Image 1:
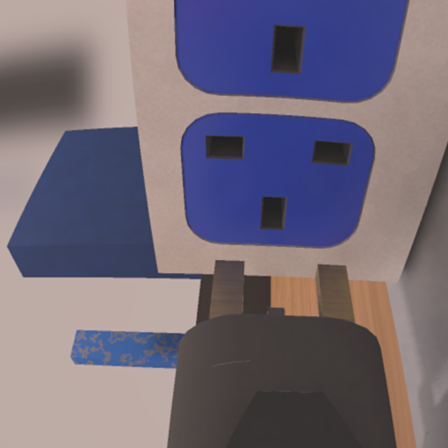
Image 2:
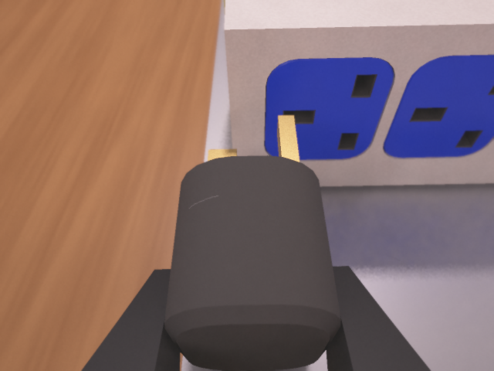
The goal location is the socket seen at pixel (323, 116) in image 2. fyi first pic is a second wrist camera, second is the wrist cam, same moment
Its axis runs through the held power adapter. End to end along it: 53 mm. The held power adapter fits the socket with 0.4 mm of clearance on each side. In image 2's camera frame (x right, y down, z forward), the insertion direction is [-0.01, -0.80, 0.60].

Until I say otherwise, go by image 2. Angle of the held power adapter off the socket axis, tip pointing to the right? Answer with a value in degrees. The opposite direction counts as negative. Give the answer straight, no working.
0
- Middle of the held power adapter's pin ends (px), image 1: (277, 296)
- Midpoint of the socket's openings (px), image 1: (275, 186)
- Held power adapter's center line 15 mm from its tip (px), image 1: (278, 348)
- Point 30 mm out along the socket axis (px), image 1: (277, 286)
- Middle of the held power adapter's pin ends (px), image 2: (249, 152)
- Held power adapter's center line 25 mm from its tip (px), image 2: (250, 228)
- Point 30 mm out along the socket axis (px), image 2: (339, 199)
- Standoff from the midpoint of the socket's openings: 11.9 mm
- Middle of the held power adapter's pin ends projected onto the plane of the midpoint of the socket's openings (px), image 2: (248, 122)
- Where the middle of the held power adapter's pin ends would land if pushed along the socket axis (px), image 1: (276, 260)
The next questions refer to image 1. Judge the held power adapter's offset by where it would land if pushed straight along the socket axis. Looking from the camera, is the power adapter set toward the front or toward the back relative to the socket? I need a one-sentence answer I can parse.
It is set toward the back.
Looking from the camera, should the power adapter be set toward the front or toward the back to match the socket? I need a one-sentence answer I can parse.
It should be set toward the front.
